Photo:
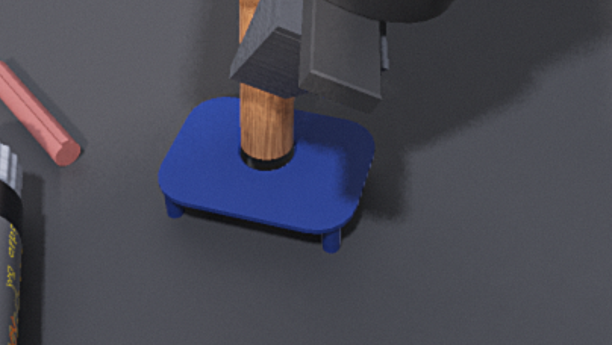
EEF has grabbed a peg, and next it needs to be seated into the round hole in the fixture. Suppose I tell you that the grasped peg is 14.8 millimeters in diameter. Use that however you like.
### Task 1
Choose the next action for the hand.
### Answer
Tilt the peg's top 3 deg to the left and 4 deg nearer to the camera, pivoting on its tip. Then slide it straight in.
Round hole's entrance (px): [267, 149]
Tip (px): [266, 141]
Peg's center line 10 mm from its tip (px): [267, 114]
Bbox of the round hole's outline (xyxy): [239, 129, 294, 169]
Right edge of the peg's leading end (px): [292, 140]
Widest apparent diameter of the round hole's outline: 55 px
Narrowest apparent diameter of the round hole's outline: 40 px
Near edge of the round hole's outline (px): [268, 169]
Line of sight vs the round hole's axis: 43 deg
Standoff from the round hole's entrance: 3 mm
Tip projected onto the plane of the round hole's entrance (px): [267, 149]
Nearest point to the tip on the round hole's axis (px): [266, 141]
